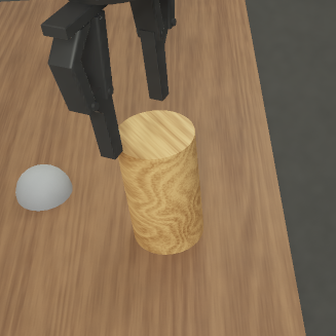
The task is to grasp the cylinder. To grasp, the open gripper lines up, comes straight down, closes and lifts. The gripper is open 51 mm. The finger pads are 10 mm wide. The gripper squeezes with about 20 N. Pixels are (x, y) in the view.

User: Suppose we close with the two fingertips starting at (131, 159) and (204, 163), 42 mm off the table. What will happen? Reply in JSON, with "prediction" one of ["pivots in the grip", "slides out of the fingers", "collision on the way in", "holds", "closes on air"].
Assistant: {"prediction": "slides out of the fingers"}
